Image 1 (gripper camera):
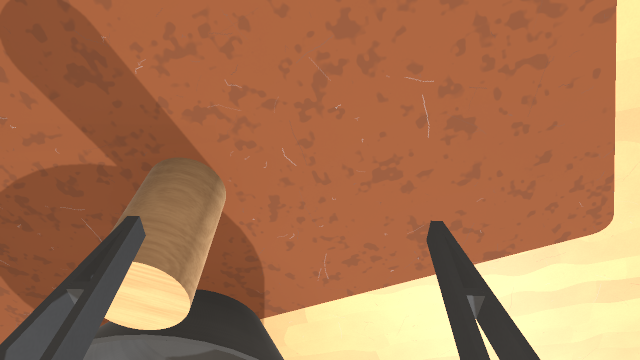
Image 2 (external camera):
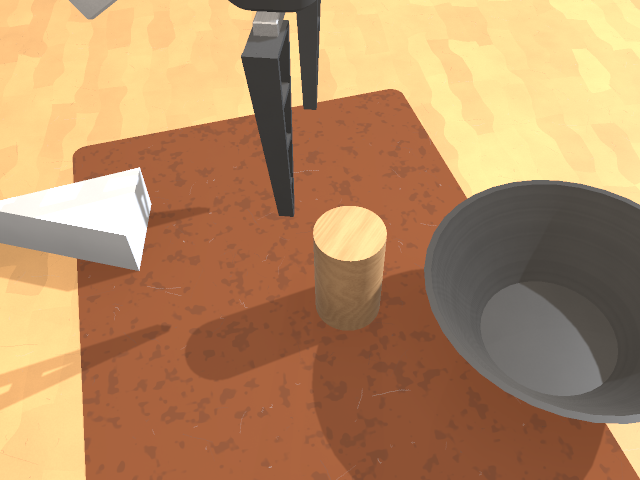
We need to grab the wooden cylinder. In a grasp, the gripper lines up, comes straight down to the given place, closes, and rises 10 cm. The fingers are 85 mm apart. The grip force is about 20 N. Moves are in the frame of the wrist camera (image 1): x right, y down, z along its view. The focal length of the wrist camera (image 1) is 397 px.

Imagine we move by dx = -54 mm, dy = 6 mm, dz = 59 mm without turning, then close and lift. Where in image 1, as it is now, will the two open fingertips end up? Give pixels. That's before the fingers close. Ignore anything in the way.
(80, 223) and (270, 226)

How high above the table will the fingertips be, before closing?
18 mm

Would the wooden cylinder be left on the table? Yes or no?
No

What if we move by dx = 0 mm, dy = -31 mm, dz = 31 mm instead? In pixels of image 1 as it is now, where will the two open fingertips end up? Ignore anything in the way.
(179, 134) and (405, 138)

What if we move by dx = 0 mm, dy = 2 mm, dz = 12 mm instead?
(159, 226) and (418, 231)

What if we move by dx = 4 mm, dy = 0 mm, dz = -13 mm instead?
(135, 231) and (456, 237)
